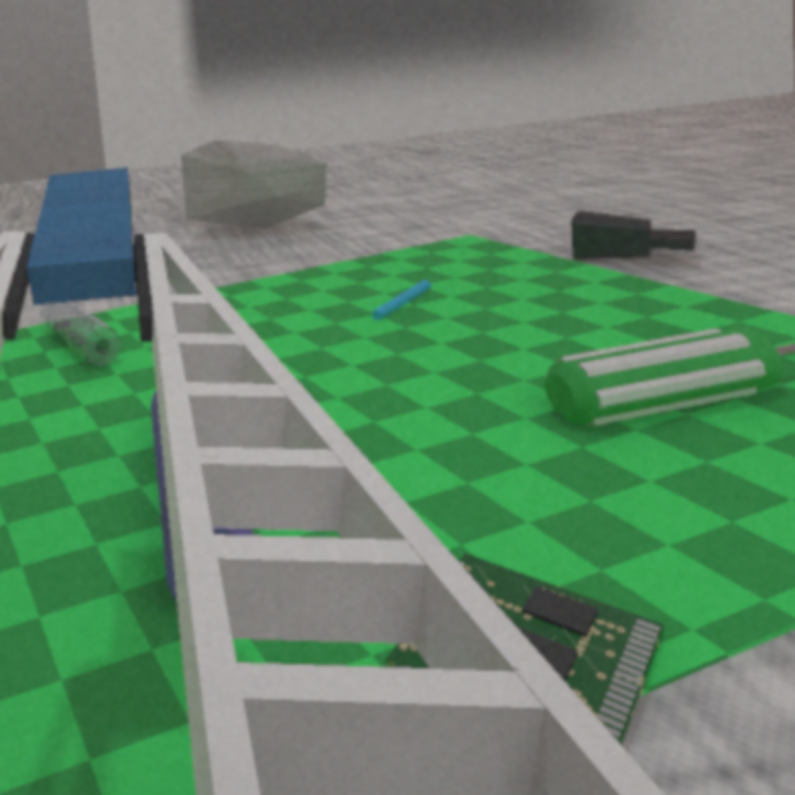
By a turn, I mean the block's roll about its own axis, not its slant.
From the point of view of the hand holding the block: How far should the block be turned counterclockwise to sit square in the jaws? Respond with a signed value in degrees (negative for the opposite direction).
-7
